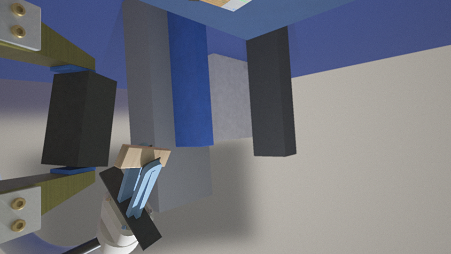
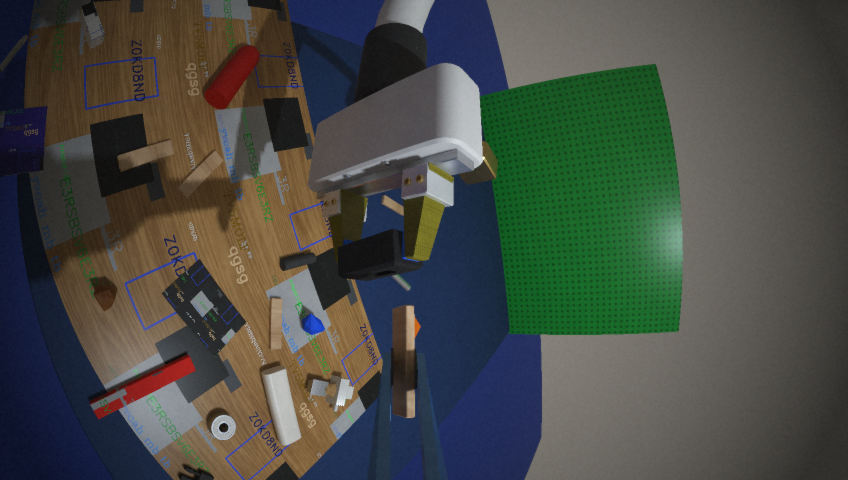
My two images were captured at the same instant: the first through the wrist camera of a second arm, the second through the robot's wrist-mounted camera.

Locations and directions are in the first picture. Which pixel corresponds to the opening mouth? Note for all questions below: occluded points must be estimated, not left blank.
(98, 126)

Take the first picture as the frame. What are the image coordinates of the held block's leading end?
(120, 156)

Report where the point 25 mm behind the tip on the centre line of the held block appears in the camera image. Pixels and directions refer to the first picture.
(143, 156)

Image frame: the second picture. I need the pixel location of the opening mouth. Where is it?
(381, 273)

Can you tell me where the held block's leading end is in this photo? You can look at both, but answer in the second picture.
(403, 306)

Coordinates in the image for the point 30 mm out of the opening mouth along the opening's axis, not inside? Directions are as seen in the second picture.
(384, 324)

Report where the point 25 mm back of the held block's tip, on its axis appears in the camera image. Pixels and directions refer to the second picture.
(403, 352)

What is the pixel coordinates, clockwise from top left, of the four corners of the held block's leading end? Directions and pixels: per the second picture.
(393, 308), (406, 304), (413, 305), (400, 308)

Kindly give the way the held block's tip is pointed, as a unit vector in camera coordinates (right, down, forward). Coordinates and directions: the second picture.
[-0.01, -0.93, 0.36]

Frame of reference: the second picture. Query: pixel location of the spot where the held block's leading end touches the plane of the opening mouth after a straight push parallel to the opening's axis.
(400, 268)

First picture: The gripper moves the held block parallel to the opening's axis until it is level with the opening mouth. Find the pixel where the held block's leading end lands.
(92, 154)

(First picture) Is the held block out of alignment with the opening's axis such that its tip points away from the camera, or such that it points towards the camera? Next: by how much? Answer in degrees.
7° towards

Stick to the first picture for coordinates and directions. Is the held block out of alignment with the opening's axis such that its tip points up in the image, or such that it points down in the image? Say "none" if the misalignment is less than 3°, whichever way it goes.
none

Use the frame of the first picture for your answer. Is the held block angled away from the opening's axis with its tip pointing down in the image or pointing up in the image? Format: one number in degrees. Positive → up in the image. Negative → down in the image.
0

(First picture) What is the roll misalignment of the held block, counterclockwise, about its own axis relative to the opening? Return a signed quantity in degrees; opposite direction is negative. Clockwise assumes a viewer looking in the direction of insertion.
20

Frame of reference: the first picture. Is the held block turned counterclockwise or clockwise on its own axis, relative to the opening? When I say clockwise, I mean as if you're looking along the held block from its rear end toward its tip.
Counterclockwise

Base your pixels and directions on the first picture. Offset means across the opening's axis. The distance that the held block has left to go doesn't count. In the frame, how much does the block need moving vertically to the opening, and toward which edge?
16.1 mm, toward the top edge

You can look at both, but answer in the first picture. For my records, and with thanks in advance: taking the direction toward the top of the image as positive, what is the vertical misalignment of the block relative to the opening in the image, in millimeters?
-16.1 mm

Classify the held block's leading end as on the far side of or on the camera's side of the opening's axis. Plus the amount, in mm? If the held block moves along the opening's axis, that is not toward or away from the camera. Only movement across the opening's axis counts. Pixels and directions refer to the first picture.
0.6 mm to the far side

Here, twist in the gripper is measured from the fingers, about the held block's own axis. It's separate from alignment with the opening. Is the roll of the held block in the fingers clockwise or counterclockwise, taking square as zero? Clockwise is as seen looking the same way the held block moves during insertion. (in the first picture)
Clockwise

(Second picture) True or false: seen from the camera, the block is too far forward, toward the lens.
True

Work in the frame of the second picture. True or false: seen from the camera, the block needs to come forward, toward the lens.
False

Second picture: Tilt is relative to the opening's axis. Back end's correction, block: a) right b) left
a

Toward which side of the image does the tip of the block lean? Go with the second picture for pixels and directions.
Right
